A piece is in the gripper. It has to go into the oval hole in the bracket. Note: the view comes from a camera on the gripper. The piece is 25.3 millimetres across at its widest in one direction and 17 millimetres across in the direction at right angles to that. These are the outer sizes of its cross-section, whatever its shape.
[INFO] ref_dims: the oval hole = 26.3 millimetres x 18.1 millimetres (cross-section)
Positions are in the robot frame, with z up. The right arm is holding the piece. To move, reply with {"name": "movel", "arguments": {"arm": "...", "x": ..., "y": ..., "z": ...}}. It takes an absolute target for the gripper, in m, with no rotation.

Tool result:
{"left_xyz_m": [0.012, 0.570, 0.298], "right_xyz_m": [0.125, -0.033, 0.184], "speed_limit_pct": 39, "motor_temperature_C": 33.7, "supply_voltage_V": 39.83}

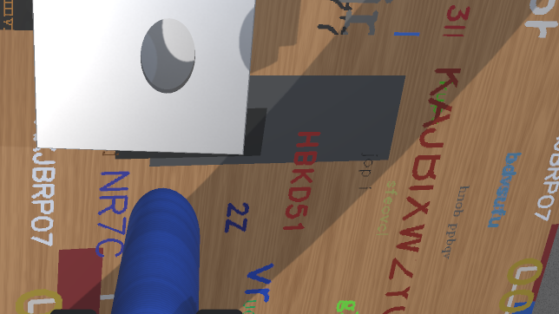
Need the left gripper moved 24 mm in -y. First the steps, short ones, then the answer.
Now at [0.012, 0.570, 0.298]
Move by [0.000, -0.024, 0.000]
x: 0.012 + 0.000 = 0.012
y: 0.570 - 0.024 = 0.546
z: 0.298 + 0.000 = 0.298
So: {"name": "movel", "arguments": {"arm": "left", "x": 0.012, "y": 0.546, "z": 0.298}}
